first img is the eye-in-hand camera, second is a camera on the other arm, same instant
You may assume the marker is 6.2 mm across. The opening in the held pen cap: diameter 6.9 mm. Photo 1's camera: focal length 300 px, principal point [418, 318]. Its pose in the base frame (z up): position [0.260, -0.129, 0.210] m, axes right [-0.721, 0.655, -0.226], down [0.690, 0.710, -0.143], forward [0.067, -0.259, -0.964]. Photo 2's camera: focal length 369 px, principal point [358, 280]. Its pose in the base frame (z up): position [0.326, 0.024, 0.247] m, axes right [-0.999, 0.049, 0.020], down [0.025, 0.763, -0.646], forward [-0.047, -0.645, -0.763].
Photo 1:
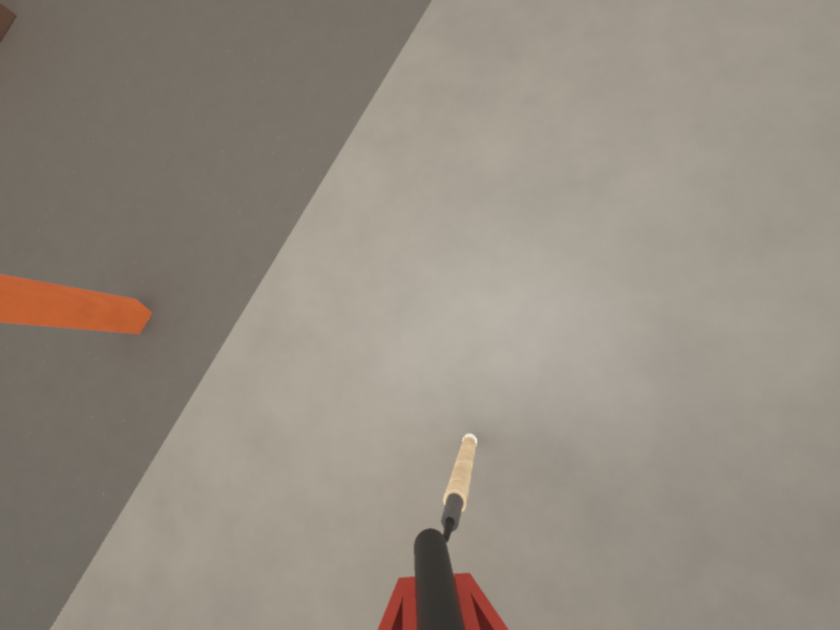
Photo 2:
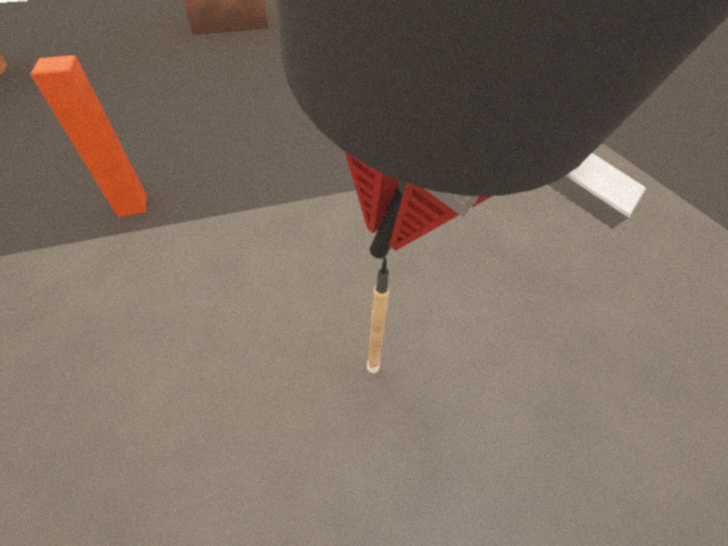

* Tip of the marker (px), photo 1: [445, 538]
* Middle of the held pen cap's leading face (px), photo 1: [430, 546]
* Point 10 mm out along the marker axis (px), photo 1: [440, 560]
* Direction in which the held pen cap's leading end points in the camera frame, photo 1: [-0.03, 0.17, 0.99]
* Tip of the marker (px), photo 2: [385, 258]
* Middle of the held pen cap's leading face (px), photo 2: [378, 251]
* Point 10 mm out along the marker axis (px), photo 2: [386, 244]
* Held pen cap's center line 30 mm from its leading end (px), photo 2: [398, 210]
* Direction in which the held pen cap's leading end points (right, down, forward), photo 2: [-0.23, 0.51, 0.83]
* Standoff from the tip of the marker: 3.1 mm
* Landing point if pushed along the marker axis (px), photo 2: [377, 255]
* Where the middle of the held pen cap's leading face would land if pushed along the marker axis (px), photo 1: [432, 539]
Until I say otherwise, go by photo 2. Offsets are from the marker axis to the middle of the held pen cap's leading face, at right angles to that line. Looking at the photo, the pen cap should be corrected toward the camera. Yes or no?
Yes
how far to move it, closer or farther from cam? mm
closer, 1.6 mm
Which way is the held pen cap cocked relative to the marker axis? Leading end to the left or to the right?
Left
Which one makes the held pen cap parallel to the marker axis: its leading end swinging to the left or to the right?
Right
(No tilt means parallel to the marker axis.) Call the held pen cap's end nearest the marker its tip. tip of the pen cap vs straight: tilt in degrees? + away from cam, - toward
+7°
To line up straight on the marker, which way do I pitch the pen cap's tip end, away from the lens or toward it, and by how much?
Toward the lens, 7°
